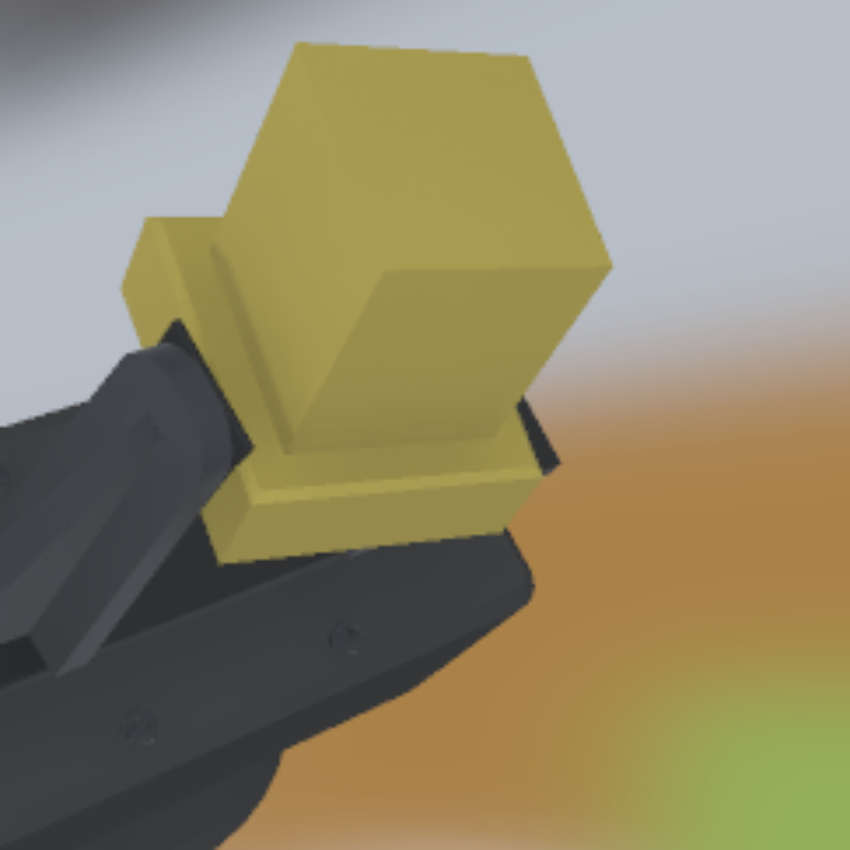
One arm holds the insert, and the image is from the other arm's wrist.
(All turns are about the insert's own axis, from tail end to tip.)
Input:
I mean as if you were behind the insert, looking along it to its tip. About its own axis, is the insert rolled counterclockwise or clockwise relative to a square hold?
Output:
Counterclockwise

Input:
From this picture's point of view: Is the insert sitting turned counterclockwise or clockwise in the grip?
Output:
Clockwise

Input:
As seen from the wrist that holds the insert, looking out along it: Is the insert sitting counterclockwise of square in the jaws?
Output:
Yes

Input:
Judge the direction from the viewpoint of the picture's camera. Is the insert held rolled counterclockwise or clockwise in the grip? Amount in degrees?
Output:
Clockwise, 15 degrees
